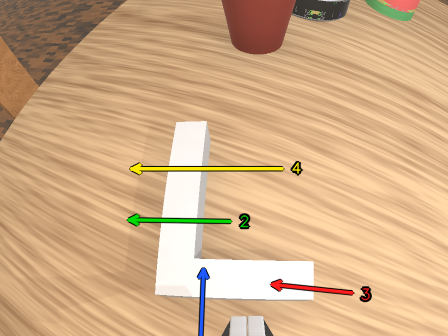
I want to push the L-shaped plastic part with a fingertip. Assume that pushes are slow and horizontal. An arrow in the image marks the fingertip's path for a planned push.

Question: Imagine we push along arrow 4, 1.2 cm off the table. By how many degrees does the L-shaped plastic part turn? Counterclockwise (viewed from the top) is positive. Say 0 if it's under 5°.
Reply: 44
